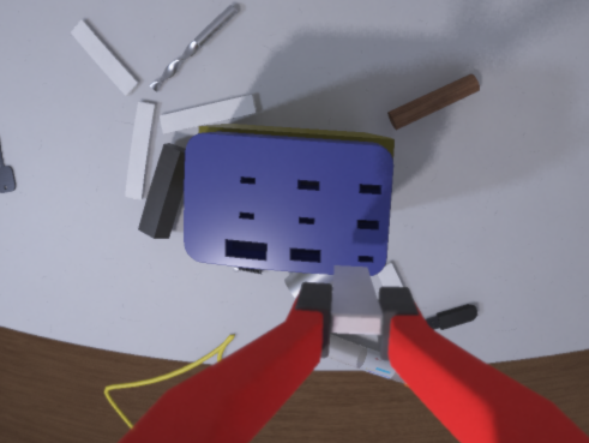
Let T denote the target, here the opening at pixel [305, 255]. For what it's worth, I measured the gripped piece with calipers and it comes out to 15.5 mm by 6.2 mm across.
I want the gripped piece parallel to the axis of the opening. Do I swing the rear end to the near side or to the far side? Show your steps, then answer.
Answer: If it were straight, the gripped piece would be seen about 19° from end-on
It's seen about 11° from end-on
Its rear end leans 19 - 11 = 8° to the near side, so its tip points to the far side
So: Far side
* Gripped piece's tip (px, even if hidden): (350, 272)
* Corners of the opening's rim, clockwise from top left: (289, 247), (321, 249), (320, 262), (289, 260)
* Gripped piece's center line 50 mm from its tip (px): (353, 298)
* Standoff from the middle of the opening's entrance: 23.2 mm
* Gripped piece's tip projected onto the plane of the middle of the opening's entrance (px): (350, 258)
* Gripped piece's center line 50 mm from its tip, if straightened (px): (351, 314)
